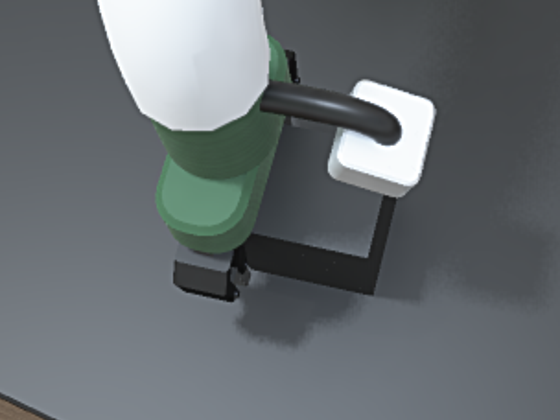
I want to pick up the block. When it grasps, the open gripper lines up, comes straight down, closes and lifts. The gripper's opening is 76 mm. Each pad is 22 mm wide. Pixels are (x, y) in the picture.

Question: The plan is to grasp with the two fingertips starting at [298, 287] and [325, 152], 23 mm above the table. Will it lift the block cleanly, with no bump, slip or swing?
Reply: Yes.
